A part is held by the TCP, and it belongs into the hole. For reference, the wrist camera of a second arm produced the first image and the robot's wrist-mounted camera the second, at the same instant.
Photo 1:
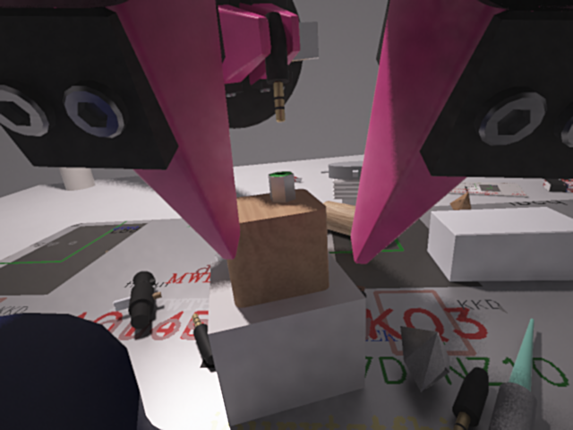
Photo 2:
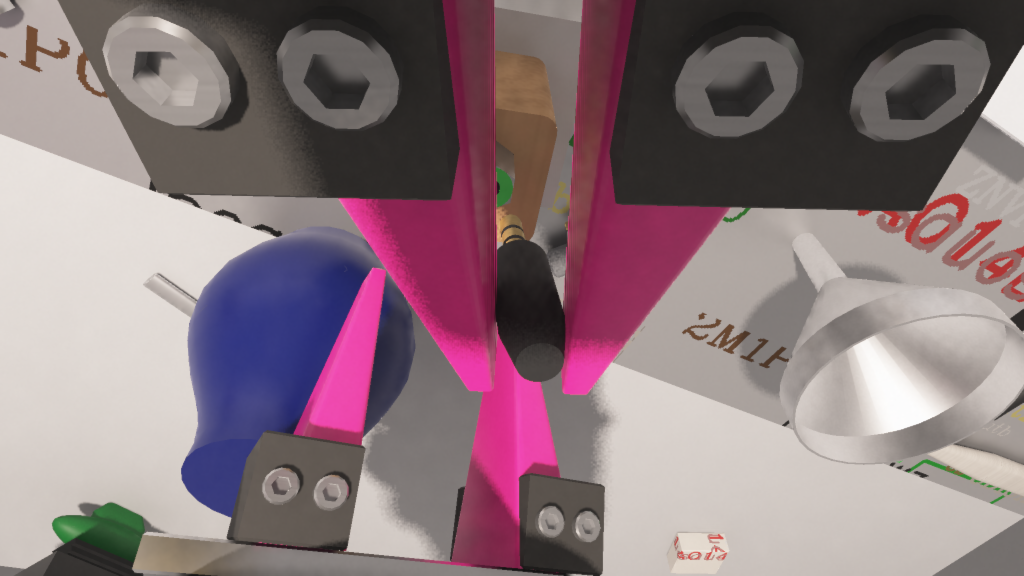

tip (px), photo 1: (280, 121)
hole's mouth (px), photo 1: (280, 173)
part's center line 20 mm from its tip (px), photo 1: (276, 64)
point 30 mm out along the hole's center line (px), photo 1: (272, 87)
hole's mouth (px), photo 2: (488, 187)
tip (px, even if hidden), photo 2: (510, 223)
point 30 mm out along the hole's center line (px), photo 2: (487, 290)
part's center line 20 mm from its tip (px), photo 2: (523, 288)
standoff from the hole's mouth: 18.5 mm
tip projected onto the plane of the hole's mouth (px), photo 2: (508, 166)
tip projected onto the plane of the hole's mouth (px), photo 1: (285, 170)
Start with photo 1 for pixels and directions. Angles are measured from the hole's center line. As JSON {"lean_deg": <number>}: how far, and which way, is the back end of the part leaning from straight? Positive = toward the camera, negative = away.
{"lean_deg": -9}
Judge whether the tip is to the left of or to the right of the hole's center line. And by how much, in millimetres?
1.8 mm right
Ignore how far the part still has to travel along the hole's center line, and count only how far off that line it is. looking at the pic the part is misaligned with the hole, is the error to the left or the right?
to the right
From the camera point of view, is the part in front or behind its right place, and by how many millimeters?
Behind, 5.3 mm
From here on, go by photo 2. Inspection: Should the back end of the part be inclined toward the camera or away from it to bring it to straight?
The back end should be inclined 8° away from the camera.
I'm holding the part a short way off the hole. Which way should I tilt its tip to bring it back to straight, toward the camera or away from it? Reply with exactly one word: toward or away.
toward
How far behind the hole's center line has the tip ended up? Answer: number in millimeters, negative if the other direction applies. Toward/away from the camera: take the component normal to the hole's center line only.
-4.3
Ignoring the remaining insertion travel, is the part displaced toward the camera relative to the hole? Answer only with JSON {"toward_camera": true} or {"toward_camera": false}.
{"toward_camera": true}
